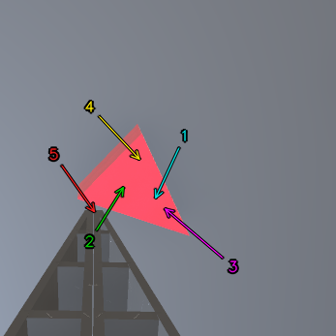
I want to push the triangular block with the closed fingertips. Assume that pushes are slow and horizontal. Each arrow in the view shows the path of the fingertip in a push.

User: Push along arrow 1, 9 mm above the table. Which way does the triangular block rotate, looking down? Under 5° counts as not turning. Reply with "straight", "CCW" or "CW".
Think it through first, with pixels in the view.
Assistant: The push goes from [179, 147] to [155, 197].
In the view, it goes mostly down.
The center of mass is at [134, 183].
The push's line passes right of the center of mass.
Pushing down, right of the center of mass, turns it clockwise.
Answer: CW
